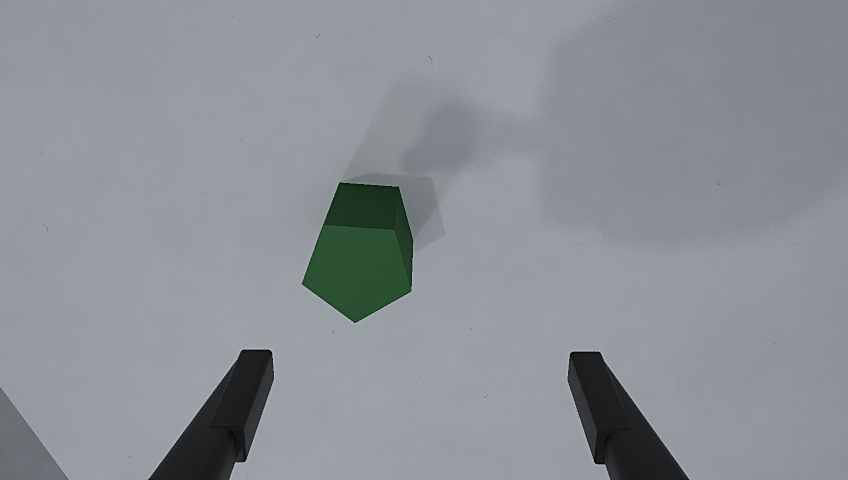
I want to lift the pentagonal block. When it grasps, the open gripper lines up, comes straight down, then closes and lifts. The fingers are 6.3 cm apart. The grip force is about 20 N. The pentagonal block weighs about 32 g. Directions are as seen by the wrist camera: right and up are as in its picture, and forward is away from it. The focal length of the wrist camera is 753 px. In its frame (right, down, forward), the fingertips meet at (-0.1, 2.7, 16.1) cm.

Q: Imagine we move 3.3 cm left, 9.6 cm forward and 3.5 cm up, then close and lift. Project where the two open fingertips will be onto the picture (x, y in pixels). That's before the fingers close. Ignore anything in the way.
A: (234, 214) and (418, 215)

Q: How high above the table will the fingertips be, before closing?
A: 2.0 cm

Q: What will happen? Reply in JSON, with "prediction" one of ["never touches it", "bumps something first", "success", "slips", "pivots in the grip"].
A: {"prediction": "success"}

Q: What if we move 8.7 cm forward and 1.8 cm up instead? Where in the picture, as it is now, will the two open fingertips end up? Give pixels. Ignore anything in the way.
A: (326, 265) and (517, 267)

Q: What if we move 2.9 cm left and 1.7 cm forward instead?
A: (163, 352) and (430, 354)
